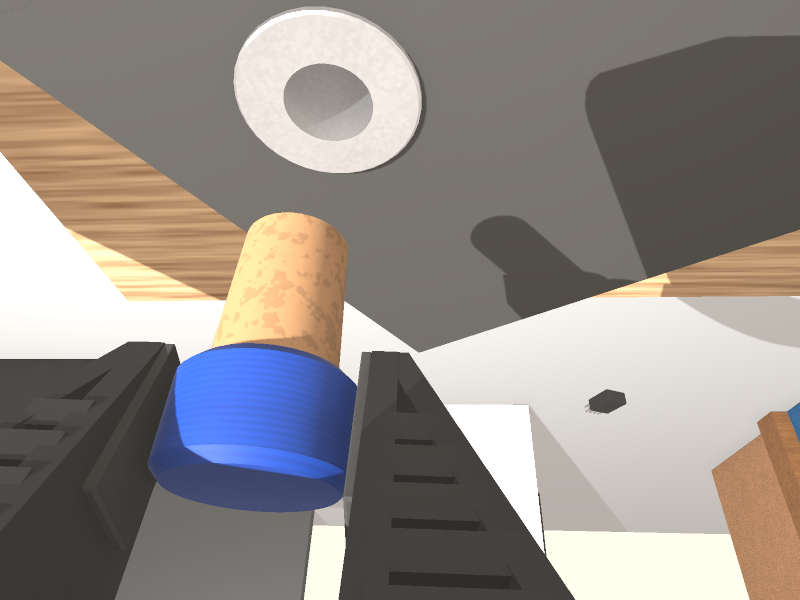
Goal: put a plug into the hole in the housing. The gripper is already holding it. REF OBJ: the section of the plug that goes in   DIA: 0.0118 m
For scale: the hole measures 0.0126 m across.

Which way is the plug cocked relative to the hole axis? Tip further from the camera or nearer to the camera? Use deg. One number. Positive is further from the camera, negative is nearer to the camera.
0
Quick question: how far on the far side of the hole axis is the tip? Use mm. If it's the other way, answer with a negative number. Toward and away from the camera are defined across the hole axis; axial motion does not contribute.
-1.5
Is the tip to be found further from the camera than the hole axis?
no
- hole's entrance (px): (328, 104)
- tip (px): (298, 247)
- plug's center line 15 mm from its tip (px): (274, 372)
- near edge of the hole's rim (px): (336, 65)
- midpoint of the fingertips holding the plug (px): (273, 378)
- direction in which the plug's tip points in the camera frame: [0.03, -0.82, 0.58]
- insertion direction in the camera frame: [0.03, -0.82, 0.58]
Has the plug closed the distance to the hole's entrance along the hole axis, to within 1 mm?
no
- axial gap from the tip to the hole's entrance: 27.4 mm
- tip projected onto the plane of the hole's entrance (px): (326, 95)
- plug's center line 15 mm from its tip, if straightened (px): (274, 372)
